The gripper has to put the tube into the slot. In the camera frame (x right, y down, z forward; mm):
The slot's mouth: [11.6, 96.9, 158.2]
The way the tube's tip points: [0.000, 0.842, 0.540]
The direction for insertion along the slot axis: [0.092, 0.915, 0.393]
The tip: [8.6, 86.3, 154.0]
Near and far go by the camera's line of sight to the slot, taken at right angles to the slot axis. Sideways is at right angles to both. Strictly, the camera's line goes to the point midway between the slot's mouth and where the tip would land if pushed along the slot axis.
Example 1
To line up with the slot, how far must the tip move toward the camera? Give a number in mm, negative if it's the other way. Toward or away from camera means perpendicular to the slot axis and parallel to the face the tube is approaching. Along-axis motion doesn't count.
0.4
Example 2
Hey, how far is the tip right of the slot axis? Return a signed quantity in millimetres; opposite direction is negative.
-1.9
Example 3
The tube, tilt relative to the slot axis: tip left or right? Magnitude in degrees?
Left, 5 deg
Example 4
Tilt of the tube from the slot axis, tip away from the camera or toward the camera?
Away
